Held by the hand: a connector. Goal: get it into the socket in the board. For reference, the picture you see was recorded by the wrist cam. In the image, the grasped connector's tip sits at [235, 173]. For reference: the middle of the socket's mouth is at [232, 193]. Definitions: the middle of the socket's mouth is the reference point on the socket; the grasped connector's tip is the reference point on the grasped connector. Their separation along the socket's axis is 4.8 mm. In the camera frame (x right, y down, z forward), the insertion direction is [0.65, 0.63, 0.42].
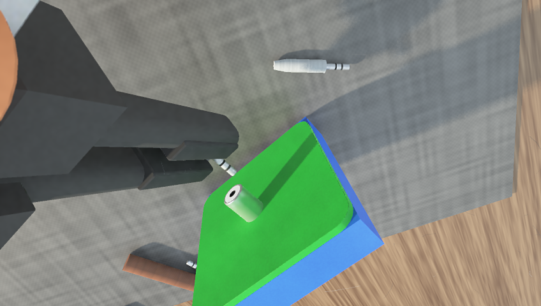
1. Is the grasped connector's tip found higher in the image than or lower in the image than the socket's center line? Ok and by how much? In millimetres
Higher, 7.7 mm
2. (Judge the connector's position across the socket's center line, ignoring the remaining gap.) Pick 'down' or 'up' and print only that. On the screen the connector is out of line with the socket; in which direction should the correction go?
down
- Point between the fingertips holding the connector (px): [207, 147]
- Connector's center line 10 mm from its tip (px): [219, 160]
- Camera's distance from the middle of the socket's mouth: 15.4 cm
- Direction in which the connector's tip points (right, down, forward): [0.69, 0.64, 0.34]
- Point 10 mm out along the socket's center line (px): [217, 180]
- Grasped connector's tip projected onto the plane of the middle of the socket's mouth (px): [242, 179]
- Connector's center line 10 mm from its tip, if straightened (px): [219, 160]
